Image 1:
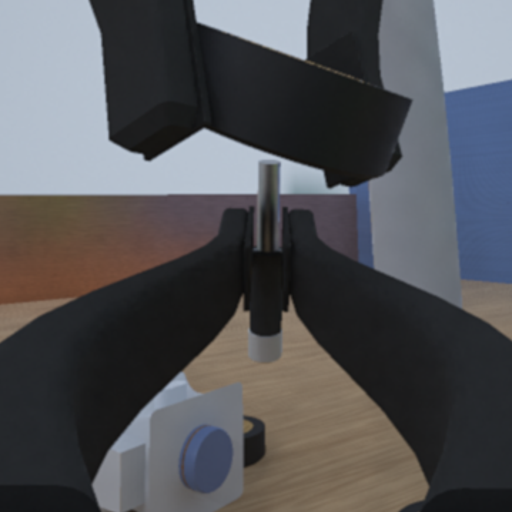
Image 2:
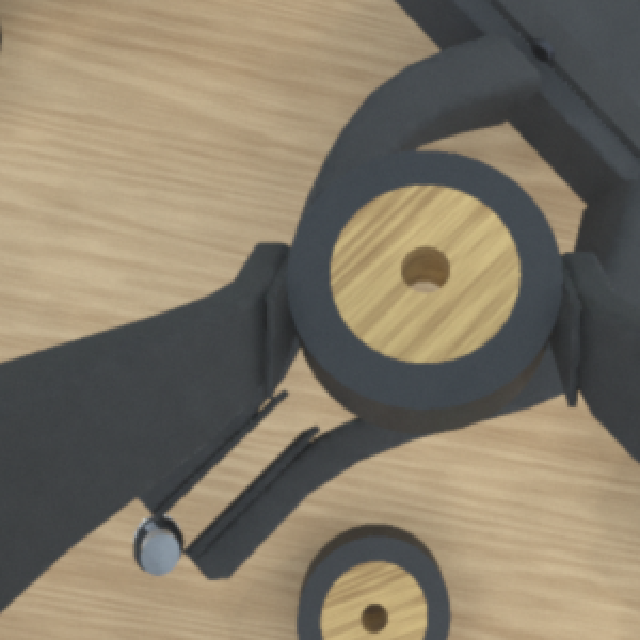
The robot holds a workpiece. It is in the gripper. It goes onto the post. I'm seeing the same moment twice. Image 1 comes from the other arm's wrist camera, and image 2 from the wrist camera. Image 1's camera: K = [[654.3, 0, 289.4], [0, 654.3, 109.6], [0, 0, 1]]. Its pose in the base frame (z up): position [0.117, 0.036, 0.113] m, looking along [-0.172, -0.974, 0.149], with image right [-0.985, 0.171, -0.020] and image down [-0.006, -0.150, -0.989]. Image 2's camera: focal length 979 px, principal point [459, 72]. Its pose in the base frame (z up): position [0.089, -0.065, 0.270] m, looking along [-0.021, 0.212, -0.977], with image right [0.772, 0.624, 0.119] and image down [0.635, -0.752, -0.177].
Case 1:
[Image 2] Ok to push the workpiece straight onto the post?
No. Tilt the workpiece's back end 14 degrees right and 12 degrees down in the image, pivoting on its leading end. Move the workpiece 33 mm left and 33 mm down in the image. Then push it straight on.
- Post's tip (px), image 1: [269, 161]
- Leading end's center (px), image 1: [268, 134]
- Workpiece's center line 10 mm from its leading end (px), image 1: [290, 73]
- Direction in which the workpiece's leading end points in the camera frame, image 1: [-0.34, 0.94, 0.08]
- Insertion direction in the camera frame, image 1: [-0.03, 0.99, 0.12]
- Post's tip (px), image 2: [160, 554]
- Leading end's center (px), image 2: [424, 304]
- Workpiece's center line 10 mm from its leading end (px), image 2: [425, 276]
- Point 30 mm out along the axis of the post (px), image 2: [164, 572]
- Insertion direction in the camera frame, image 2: [-0.28, 0.37, 0.88]
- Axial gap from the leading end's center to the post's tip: 14 mm
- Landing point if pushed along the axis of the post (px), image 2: [402, 318]
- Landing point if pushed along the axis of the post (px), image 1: [266, 220]
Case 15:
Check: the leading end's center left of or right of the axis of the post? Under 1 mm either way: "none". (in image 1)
none
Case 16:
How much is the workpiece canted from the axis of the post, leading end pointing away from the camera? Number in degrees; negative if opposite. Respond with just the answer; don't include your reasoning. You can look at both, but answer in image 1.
-1
